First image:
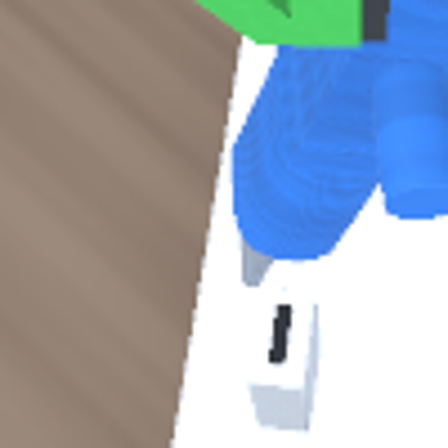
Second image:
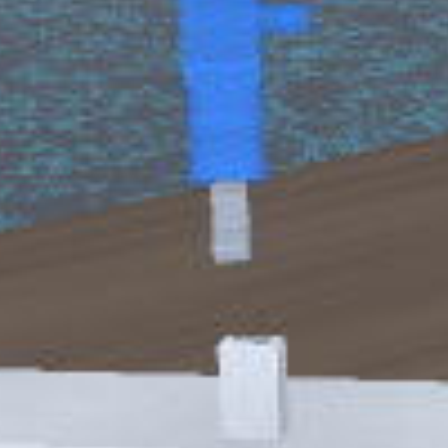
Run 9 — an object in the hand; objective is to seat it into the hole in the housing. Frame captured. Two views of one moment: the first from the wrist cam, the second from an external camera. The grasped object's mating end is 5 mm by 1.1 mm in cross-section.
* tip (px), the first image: (247, 258)
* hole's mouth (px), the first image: (280, 334)
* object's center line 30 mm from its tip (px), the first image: (374, 41)
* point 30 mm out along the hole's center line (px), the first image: (252, 174)
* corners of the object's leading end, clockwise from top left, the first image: (238, 228), (252, 229), (257, 288), (243, 288)
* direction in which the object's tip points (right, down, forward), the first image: [-0.31, 0.38, 0.87]
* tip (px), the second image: (232, 261)
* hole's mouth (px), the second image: (251, 340)
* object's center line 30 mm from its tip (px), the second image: (223, 50)
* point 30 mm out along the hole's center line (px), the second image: (240, 133)
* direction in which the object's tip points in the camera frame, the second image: [0.05, 1.00, -0.09]
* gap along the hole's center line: 12 mm
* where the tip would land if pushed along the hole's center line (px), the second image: (236, 343)
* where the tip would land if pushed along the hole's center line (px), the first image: (259, 314)
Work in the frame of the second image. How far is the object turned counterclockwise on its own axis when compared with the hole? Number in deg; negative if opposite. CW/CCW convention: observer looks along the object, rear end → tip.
12
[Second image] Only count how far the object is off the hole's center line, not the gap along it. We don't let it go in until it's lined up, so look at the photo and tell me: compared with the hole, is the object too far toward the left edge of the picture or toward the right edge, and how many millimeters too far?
Toward the left edge, 2 mm
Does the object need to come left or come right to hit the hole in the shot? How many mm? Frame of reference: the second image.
Right, 2 mm
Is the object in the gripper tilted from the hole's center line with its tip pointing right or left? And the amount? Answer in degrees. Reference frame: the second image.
0°
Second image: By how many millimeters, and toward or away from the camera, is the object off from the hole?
1 mm toward the camera.
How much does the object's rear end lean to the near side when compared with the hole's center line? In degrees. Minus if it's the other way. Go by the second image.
-19
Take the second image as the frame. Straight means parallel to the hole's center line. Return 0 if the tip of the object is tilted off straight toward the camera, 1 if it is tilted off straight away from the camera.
0
